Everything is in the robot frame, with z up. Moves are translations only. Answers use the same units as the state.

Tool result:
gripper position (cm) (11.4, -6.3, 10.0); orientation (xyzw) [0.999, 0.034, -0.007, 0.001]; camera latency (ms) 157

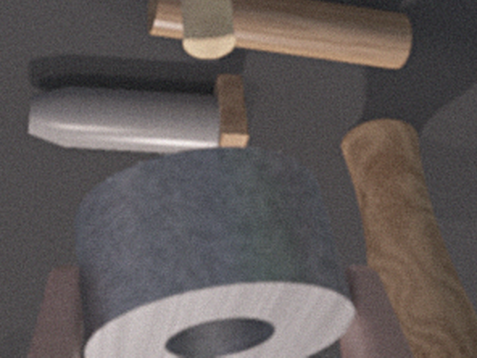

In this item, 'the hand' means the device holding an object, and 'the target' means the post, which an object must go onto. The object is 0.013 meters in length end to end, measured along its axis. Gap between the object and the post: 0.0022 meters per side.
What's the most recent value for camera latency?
157 ms
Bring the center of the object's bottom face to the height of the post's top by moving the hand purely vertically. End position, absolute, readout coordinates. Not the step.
(11.4, -6.3, 7.8)
